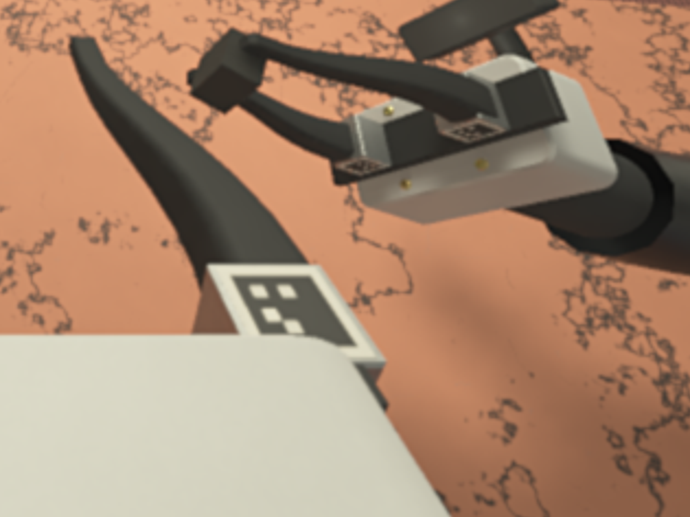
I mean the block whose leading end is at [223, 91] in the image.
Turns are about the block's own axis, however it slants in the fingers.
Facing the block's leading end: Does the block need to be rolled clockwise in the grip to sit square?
yes
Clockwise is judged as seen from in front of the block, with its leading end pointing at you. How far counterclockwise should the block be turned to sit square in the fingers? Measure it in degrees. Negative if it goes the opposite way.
-9.5
